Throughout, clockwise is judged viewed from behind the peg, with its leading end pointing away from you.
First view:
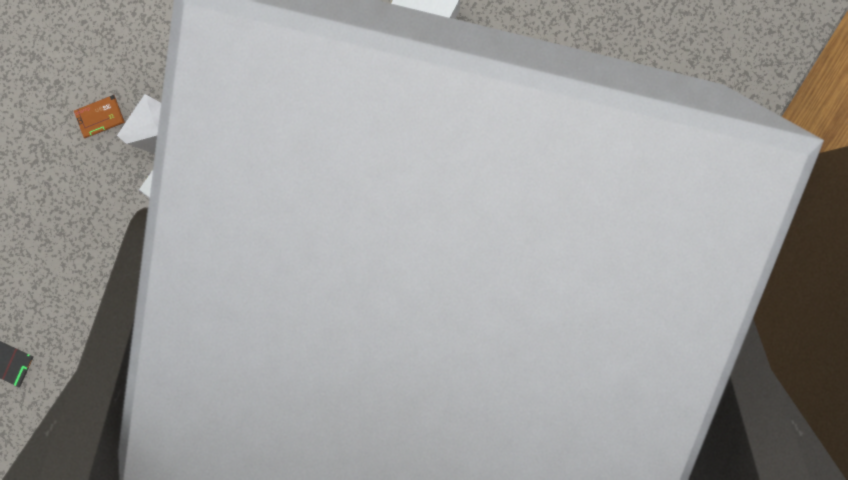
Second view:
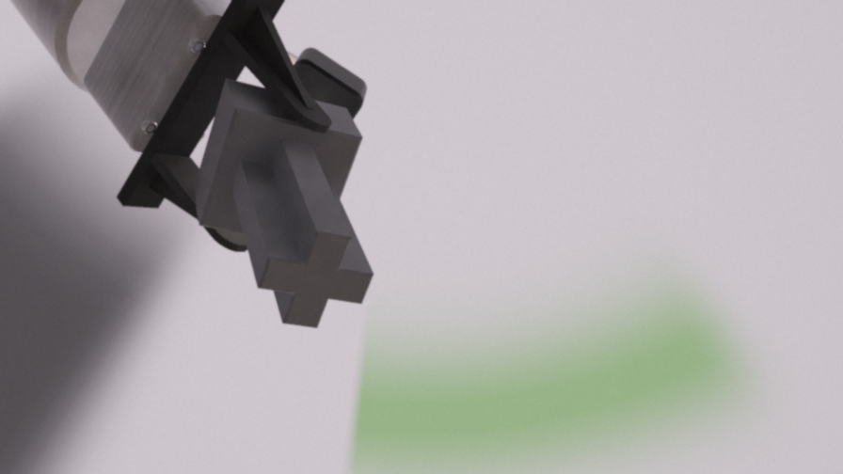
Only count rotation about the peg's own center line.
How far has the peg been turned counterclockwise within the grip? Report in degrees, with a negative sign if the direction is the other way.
-13
